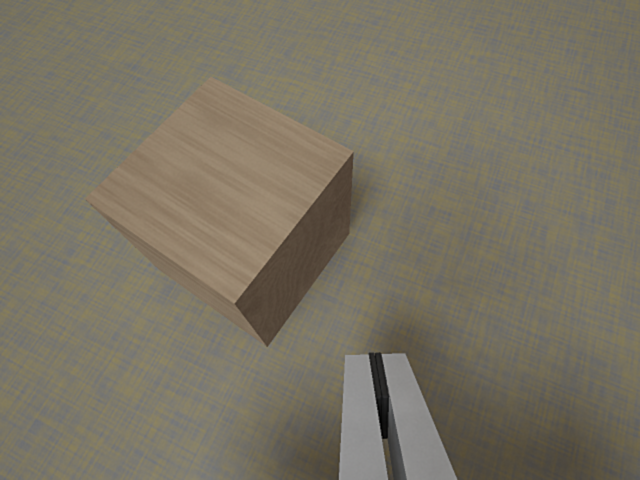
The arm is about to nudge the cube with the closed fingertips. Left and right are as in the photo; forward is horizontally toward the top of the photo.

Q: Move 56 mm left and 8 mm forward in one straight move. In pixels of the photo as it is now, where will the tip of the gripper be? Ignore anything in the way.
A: (165, 343)

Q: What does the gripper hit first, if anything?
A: Nothing

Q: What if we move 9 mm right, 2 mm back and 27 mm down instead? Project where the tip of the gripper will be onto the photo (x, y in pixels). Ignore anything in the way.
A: (397, 392)
